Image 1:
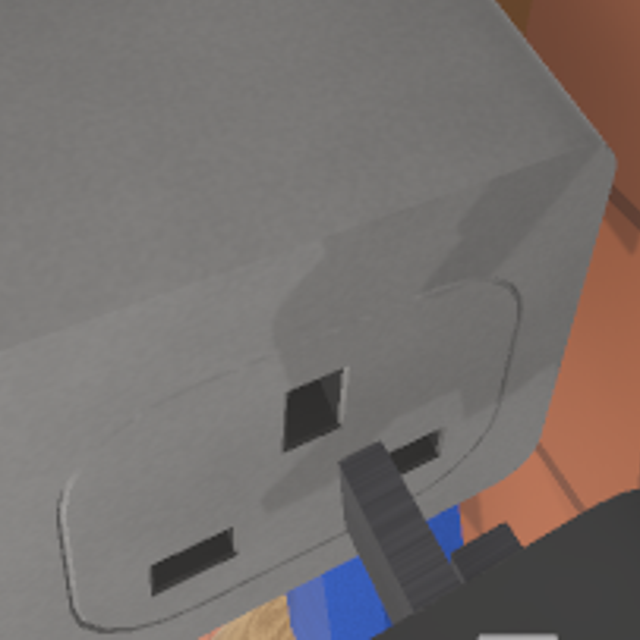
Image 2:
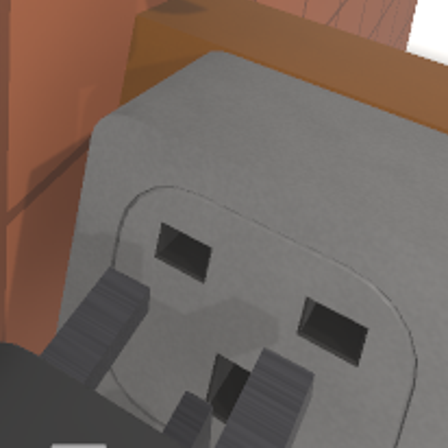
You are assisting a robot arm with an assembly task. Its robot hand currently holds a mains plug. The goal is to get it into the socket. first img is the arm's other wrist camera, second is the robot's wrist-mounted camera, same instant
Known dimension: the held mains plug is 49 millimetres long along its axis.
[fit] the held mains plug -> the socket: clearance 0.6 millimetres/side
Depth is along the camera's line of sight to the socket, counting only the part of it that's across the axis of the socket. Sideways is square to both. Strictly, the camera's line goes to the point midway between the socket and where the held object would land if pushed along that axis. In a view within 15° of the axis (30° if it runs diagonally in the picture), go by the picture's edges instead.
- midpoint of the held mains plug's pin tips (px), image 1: x=366, y=538
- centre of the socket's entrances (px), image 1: x=311, y=454
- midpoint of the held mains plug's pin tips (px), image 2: x=202, y=377
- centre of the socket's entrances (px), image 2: x=239, y=348
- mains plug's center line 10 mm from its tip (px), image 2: x=165, y=443
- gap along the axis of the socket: 9.0 mm
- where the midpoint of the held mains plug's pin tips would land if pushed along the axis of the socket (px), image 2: x=228, y=337
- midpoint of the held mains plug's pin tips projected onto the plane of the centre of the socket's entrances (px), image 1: x=329, y=450

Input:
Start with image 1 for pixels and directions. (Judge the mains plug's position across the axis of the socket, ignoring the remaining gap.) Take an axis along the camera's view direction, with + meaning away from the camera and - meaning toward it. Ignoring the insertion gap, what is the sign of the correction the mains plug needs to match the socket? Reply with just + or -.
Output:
-

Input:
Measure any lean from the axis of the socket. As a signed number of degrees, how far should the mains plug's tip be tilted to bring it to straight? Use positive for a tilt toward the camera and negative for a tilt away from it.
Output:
+14°

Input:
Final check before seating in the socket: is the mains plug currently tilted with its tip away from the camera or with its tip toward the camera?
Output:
It is tilted with its tip 14° away from the camera.

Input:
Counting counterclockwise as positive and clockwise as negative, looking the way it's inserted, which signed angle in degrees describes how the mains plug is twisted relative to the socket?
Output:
3°

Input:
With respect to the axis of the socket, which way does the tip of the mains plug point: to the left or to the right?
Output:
left

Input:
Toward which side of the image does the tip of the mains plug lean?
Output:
Left

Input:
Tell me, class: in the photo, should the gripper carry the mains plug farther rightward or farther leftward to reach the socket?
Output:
It should carry it farther leftward.

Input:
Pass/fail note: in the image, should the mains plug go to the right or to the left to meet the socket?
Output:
To the left
